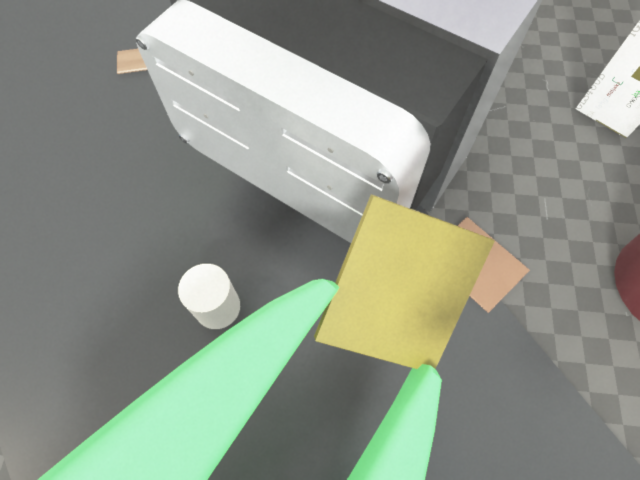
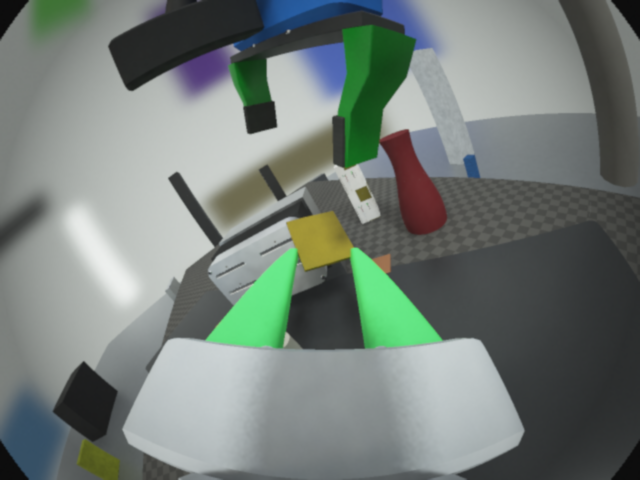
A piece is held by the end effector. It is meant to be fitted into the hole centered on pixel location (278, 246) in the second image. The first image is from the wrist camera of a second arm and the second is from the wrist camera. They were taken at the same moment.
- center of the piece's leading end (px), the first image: (434, 217)
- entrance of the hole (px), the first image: (330, 158)
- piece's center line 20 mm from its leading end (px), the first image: (405, 285)
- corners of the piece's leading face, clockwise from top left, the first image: (370, 193), (489, 238), (495, 240), (373, 195)
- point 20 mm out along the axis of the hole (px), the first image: (293, 204)
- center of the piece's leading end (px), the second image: (309, 217)
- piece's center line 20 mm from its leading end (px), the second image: (319, 237)
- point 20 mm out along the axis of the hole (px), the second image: (273, 258)
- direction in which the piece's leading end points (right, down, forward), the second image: [-0.36, -0.76, 0.54]
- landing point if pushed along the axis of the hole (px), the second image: (310, 213)
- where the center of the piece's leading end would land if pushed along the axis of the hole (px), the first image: (447, 197)
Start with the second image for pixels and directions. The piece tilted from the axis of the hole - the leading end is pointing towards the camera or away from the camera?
towards
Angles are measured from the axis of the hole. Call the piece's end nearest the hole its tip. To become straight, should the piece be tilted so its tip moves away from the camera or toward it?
It should be tilted so its tip moves away from the camera.
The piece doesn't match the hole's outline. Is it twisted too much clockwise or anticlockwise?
clockwise
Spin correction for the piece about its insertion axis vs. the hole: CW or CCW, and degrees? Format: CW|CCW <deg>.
CCW 28
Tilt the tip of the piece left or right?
Right
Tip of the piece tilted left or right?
Left
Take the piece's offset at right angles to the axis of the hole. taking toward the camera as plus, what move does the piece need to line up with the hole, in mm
-35.4 mm
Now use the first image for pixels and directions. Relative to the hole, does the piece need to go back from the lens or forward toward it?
Back from the lens, 20.2 mm.
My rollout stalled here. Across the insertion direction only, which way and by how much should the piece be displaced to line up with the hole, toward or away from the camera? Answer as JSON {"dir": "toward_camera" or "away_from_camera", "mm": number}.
{"dir": "away_from_camera", "mm": 20.2}
